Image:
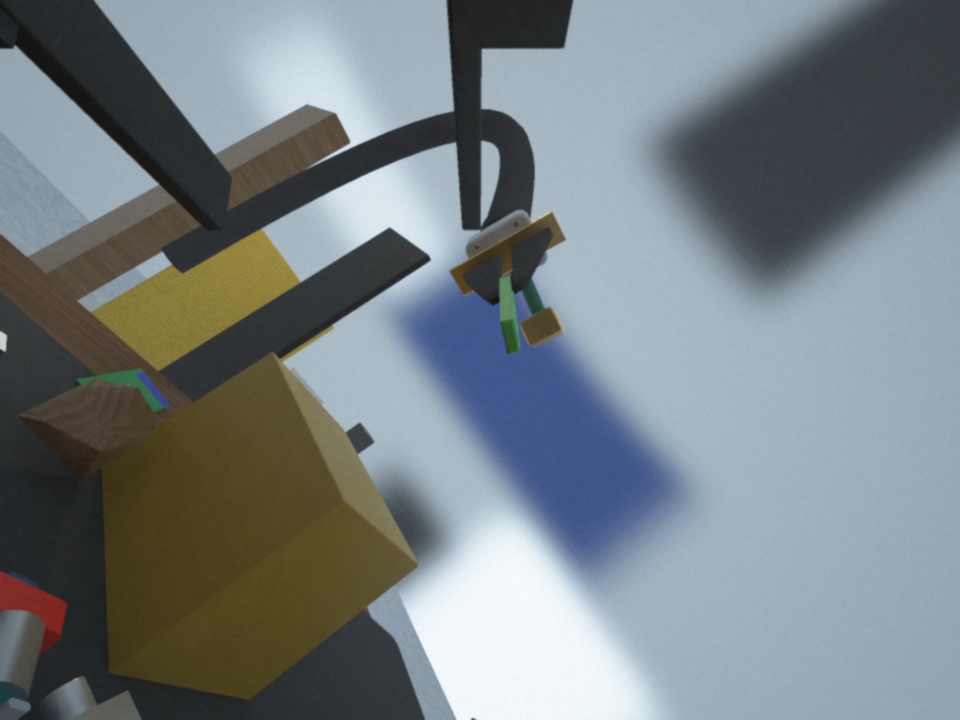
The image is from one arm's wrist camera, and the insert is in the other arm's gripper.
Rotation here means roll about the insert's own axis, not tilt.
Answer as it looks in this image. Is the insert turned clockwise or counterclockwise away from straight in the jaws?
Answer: Clockwise

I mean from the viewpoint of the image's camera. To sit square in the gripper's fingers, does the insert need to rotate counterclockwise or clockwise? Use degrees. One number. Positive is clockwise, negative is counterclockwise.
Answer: -17
